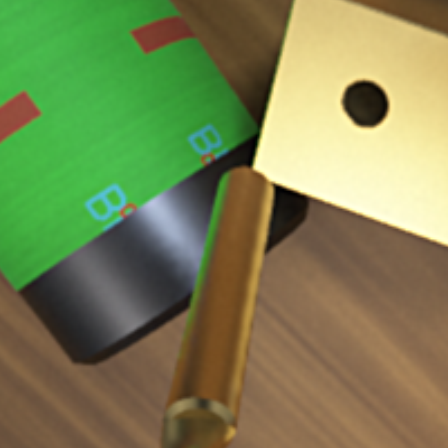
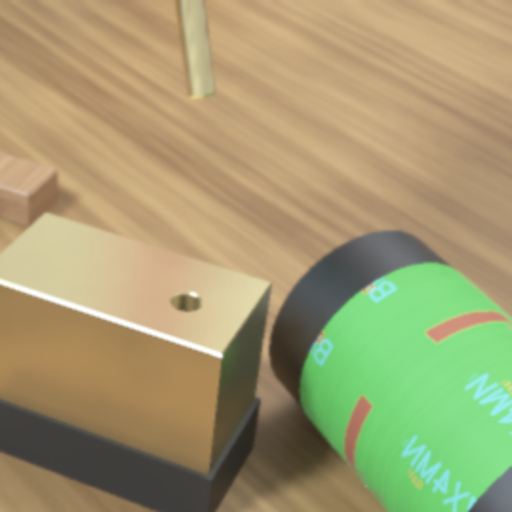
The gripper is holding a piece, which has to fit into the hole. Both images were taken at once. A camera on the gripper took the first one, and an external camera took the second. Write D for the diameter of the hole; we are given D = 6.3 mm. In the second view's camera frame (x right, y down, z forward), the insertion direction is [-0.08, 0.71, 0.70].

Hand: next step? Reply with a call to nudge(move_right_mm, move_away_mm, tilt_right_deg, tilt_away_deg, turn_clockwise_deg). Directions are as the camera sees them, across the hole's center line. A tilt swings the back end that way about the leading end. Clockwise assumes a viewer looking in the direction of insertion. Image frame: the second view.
nudge(0.0, 0.1, 12, -17, 0)
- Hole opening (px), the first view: (365, 104)
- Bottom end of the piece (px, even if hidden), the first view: (247, 187)
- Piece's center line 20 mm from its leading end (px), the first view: (221, 318)
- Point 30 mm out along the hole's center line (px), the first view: (292, 156)
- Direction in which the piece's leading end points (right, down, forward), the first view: [-0.07, -0.59, 0.81]
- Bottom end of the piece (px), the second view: (201, 96)
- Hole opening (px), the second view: (186, 301)
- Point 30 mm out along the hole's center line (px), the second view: (196, 166)
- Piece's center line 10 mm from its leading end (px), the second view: (194, 33)
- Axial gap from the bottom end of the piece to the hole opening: 43.3 mm
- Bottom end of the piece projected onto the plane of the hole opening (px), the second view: (186, 302)
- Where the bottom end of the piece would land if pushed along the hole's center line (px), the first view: (365, 103)
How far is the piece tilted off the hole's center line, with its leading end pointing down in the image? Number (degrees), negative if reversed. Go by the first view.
-16.0
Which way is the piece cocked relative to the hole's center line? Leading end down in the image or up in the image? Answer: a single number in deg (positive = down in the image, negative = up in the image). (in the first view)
-16.0
